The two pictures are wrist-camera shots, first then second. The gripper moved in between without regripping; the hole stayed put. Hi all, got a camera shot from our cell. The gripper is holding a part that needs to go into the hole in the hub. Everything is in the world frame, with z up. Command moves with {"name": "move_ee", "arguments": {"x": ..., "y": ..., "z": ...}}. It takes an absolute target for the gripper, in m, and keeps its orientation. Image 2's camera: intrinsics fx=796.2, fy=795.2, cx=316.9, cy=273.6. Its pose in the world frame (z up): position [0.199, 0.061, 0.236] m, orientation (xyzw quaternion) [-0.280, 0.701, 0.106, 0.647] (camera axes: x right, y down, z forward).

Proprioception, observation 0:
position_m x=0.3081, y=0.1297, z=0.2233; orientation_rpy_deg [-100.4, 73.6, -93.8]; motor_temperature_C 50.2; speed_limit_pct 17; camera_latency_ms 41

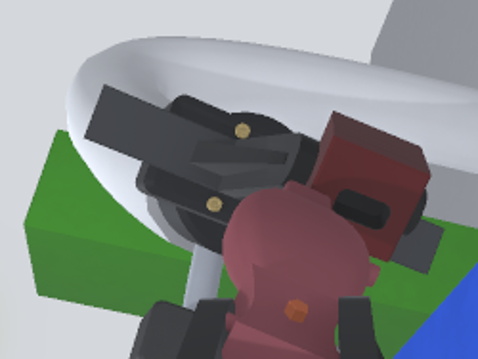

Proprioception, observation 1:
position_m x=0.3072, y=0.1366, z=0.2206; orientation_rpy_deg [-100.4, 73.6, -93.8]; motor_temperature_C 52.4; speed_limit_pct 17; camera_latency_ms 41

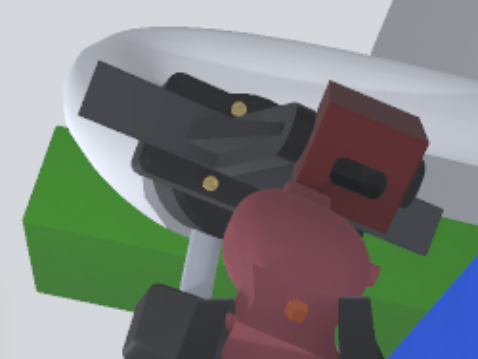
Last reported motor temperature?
52.4 C

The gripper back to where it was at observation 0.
{"name": "move_ee", "arguments": {"x": 0.3081, "y": 0.1297, "z": 0.2233}}
